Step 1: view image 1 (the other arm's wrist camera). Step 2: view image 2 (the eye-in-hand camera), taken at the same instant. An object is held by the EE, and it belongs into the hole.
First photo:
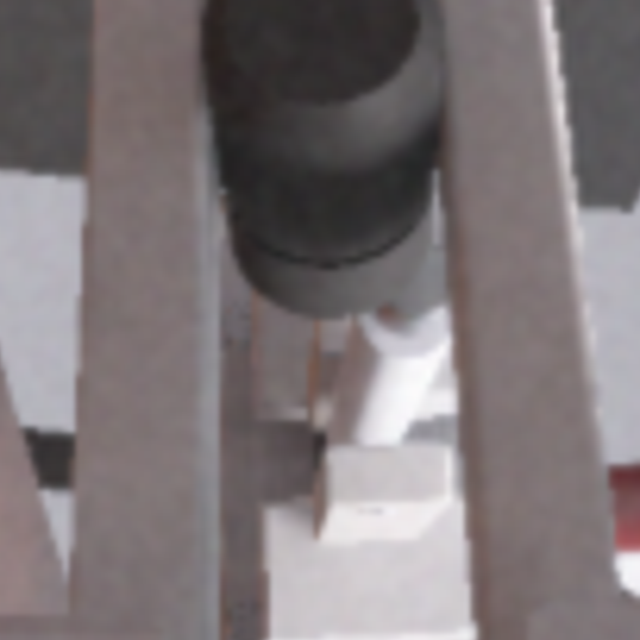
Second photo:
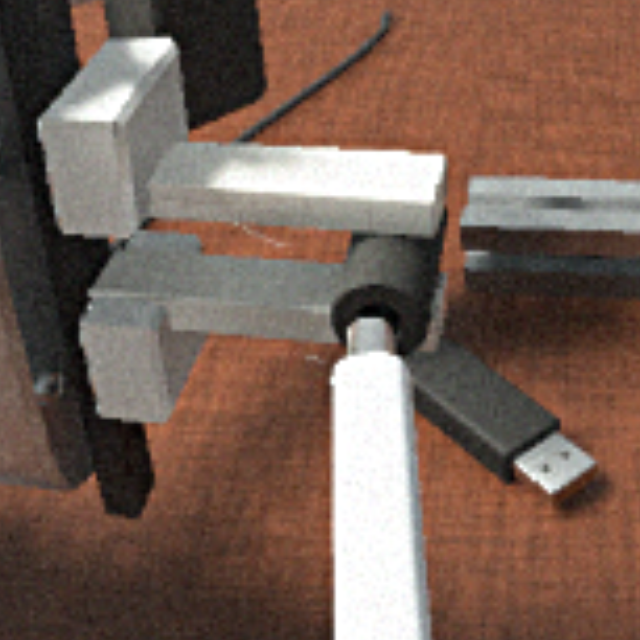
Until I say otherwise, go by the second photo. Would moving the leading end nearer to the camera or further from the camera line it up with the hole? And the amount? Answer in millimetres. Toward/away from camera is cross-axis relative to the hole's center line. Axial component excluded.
further, 5.1 mm
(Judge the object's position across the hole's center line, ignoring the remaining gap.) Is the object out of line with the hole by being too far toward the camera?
Yes
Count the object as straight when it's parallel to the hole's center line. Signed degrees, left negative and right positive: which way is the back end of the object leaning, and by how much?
+10°
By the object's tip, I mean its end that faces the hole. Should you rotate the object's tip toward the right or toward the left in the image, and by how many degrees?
Toward the right, 10°
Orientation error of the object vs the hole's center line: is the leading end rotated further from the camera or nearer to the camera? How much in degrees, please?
0 degrees
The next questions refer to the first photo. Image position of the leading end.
[416, 277]
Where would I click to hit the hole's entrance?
[330, 230]
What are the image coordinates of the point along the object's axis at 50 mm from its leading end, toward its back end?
[371, 403]
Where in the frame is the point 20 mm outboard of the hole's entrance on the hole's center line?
[334, 350]
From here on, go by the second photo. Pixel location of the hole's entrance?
[378, 323]
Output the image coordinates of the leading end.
[370, 334]
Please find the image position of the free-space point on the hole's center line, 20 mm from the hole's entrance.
[351, 442]
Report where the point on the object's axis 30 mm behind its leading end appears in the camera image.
[380, 554]
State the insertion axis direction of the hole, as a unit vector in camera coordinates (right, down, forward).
[0.13, -0.61, 0.78]
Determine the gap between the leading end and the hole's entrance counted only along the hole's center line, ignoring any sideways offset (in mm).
8.8 mm
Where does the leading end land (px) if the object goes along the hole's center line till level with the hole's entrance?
[381, 286]
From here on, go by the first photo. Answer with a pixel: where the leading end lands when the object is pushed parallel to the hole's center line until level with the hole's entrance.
[420, 219]
